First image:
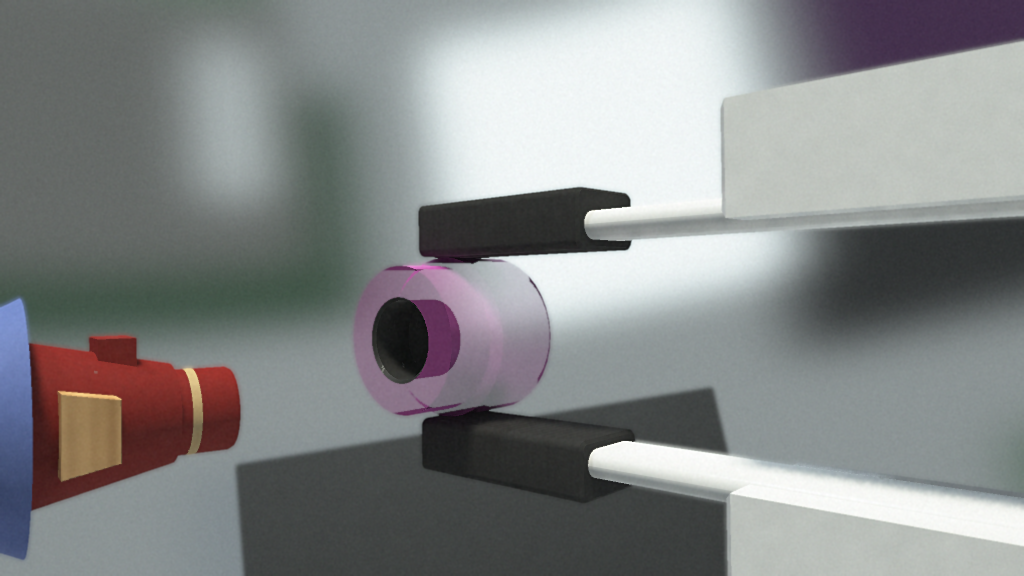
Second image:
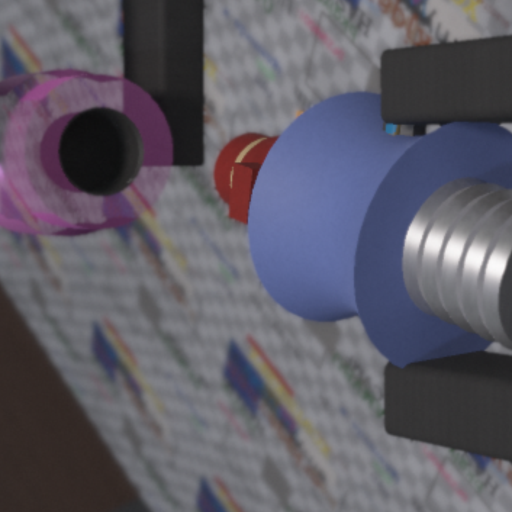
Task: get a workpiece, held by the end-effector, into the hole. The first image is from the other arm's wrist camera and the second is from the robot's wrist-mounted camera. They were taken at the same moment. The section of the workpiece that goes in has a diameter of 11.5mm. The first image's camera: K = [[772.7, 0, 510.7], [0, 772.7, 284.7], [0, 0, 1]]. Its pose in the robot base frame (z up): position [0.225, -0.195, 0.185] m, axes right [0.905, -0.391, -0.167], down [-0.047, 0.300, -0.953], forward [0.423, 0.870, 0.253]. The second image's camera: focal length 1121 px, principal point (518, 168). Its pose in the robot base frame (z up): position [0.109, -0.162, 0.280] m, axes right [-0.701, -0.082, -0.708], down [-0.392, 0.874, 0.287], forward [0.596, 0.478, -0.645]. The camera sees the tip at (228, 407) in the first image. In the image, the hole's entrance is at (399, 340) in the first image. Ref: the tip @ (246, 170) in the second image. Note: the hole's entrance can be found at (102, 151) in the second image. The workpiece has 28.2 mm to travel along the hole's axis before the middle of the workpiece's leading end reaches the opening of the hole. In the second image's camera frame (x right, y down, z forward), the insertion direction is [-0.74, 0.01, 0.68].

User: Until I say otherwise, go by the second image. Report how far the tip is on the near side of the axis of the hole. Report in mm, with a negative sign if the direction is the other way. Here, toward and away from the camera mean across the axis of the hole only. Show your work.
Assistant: The second image: tip at (246, 170), hole at (102, 151)
The first image: tip at (228, 407), hole at (399, 340)
Let g be the gap along the axis, d the offset away from the second image's camera, and s the offset downward in the second image
s ≈ 3.3 mm
In the second image it looks 19.6 mm out along the axis: 0.46 g + 0.89 d - 0.02 s = 19.6
In the first image it looks 24.0 mm out along the axis: 0.76 g + 0.04 d + 0.64 s = 24.0
Solving: g = 28.4 mm, d = 7.4 mm
Answer: -7.4
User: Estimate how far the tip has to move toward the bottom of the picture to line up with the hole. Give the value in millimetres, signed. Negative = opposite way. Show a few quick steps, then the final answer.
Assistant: Tip at (246, 170), hole at (102, 151)
Gap along the axis ≈ 28.2 mm
Pushed straight in, it lands at (147, 171)
Its miss has a component of 20.9 px toward the bottom of the picture
Scale that way ≈ 6.24 px/mm
Offset = 20.9 / 6.24 = 3.3 mm
Answer: -3.3
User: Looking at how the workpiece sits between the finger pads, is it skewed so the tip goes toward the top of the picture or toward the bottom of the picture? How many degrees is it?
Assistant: up, 12°
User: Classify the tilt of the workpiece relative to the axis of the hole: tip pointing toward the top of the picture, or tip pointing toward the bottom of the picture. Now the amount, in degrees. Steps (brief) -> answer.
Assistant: Tip at (246, 170)
50 mm back along its center line: (485, 257)
If it were straight, that would be at (494, 166)
The difference has a component of 90.9 px toward the bottom of the picture
At about 8.63 px/mm, that's 90.9 / 8.63 = 10.5 mm
Its tail end leans asin(10.5 / 50) = 12° that way, so its tip points toward the top of the picture
Answer: up, 12°
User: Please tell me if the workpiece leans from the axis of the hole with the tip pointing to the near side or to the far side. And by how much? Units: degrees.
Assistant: far side, 1°
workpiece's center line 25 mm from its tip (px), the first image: (15, 427)
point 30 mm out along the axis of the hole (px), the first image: (227, 354)
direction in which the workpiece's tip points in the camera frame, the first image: [0.80, 0.00, 0.59]
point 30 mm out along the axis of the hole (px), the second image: (206, 147)
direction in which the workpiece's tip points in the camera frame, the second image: [-0.72, -0.20, 0.67]
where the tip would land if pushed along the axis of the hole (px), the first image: (387, 385)
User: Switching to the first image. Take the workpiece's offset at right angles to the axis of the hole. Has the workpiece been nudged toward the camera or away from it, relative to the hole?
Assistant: Away from it
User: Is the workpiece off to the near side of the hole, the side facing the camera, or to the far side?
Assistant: far
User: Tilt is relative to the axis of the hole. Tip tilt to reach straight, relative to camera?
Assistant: 12° away from the camera.
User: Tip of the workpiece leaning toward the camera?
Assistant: Yes
